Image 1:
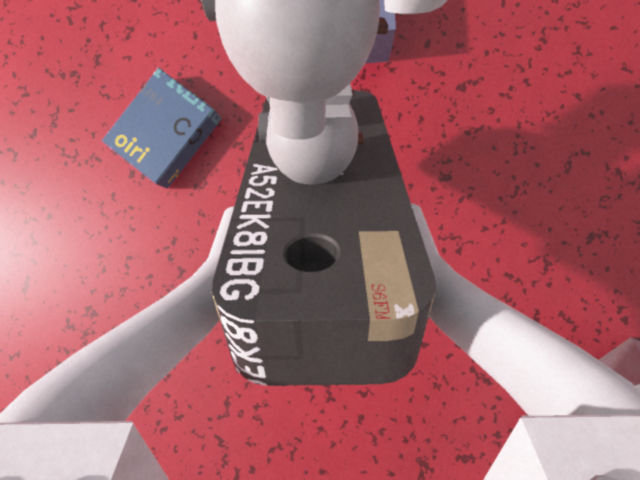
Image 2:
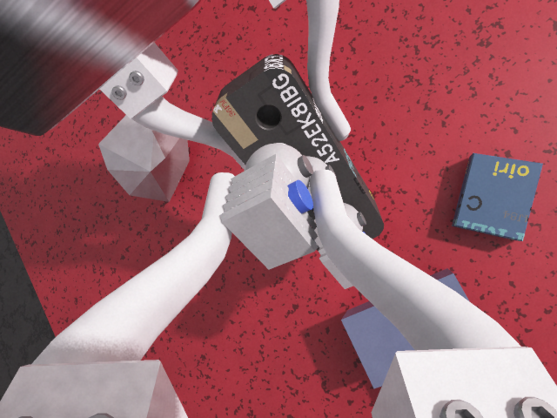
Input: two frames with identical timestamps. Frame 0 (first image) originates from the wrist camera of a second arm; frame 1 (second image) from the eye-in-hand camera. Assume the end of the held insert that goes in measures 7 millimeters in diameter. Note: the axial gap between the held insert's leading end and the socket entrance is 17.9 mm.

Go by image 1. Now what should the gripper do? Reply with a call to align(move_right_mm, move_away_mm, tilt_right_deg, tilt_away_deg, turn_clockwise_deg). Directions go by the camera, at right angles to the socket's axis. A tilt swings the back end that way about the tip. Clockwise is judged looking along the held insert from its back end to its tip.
align(1.0, -4.6, -3, 2, 0)
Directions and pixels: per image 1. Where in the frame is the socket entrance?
[311, 251]
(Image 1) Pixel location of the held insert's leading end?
[298, 127]
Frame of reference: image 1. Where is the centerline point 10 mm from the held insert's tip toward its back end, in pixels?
[298, 45]
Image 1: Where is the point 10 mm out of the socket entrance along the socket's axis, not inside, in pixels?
[309, 196]
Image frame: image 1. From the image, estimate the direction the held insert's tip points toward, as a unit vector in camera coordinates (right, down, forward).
[-0.04, 0.74, 0.67]
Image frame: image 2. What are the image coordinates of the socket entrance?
[268, 117]
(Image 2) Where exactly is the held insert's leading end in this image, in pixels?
[279, 152]
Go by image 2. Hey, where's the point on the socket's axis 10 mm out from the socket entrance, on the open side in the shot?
[267, 131]
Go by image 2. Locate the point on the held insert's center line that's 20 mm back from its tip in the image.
[274, 193]
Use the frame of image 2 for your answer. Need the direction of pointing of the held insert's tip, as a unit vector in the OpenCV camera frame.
[0.06, -0.63, 0.77]
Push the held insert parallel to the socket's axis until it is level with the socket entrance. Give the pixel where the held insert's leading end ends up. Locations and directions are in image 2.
[279, 126]
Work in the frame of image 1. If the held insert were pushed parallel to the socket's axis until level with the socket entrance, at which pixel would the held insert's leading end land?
[304, 233]
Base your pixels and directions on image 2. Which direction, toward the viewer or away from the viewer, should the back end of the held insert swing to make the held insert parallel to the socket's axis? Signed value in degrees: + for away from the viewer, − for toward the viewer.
-0.2
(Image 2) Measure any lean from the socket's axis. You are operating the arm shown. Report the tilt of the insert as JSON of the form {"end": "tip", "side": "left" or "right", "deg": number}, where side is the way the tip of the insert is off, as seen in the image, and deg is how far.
{"end": "tip", "side": "right", "deg": 3.9}
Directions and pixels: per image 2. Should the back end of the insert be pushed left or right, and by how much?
Right, 3.9°
